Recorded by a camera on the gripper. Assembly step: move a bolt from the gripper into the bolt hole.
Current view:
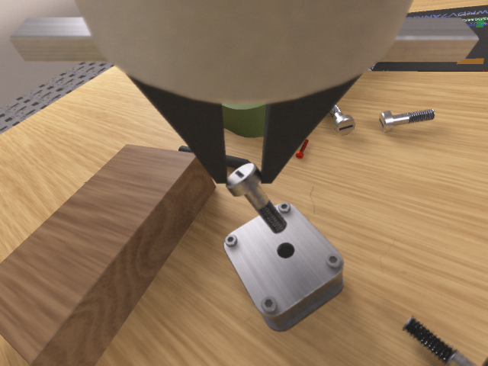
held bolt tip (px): (280, 227)
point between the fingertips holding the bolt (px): (243, 179)
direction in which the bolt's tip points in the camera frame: [0.56, 0.73, 0.38]
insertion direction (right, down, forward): [0.26, 0.68, 0.69]
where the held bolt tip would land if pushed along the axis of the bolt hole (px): (284, 242)
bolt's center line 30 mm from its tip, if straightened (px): (266, 182)

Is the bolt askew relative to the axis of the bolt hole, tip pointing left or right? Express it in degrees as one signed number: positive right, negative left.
17

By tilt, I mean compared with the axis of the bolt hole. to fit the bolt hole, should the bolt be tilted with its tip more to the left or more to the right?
left

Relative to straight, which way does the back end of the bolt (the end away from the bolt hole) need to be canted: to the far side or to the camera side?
Camera side

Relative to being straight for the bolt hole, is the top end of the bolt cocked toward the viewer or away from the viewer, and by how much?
Away from the viewer, 18°

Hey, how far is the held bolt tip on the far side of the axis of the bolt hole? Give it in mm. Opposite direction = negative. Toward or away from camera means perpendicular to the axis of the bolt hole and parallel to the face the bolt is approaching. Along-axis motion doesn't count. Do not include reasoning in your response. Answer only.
4

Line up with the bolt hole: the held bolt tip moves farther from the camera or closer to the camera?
closer
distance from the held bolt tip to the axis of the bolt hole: 4 mm
